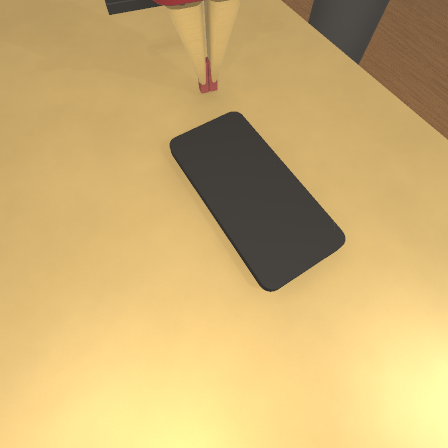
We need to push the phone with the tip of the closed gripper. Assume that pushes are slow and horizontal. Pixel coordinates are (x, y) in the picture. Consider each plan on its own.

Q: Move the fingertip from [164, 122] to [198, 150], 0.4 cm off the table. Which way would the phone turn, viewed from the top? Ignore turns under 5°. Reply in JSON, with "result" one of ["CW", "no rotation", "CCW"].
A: {"result": "no rotation"}

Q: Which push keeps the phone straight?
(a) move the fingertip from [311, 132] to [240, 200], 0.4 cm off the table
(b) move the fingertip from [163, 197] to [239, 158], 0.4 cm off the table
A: (a)

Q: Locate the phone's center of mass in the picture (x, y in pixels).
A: [249, 189]

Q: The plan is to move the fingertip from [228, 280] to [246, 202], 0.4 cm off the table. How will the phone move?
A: It slides, and turns counterclockwise by about 15° (seen from above).

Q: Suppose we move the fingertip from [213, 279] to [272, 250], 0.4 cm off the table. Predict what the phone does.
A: It slides, and turns counterclockwise by about 15° (seen from above).

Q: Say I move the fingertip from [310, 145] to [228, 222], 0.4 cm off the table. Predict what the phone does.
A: It slides, and turns clockwise by about 30° (seen from above).
